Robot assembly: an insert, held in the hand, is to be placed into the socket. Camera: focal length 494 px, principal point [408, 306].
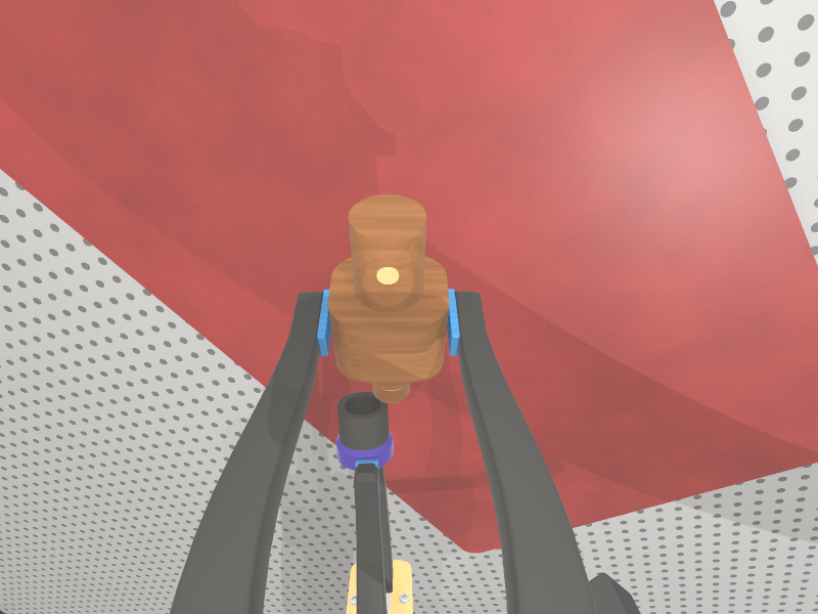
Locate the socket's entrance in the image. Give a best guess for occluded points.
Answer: [362, 404]
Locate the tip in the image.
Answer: [391, 388]
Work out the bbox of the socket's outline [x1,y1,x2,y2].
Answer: [344, 395, 380, 414]
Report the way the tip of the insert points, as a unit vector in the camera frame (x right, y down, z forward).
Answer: [-0.01, 0.71, 0.71]
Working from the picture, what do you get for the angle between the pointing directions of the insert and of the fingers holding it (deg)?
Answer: 90
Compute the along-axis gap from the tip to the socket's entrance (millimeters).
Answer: 9.6
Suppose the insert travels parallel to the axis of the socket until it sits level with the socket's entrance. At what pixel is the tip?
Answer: [391, 411]
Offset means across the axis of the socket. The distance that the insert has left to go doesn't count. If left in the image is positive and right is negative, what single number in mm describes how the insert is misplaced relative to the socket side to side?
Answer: -10.9 mm
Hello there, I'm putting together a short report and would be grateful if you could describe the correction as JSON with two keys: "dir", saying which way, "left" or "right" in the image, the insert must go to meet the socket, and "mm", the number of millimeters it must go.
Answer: {"dir": "left", "mm": 10.9}
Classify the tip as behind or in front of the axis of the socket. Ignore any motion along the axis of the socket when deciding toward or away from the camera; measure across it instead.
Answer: In front
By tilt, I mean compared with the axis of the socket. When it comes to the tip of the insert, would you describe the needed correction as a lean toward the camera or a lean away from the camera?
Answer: Toward
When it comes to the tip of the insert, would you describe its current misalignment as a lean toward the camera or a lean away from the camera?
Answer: Away
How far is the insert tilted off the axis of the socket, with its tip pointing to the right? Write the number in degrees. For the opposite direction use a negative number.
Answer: 1
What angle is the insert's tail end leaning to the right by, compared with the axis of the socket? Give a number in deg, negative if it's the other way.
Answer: -1
